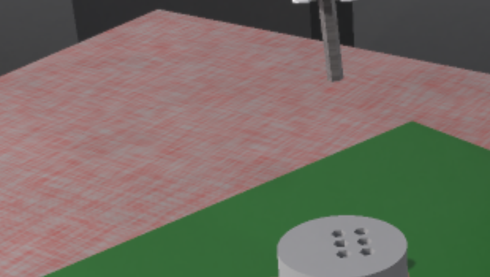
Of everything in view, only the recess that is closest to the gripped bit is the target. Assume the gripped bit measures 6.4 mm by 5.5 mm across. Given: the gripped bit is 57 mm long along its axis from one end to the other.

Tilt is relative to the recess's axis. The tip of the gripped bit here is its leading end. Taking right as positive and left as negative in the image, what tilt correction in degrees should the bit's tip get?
-3.6°
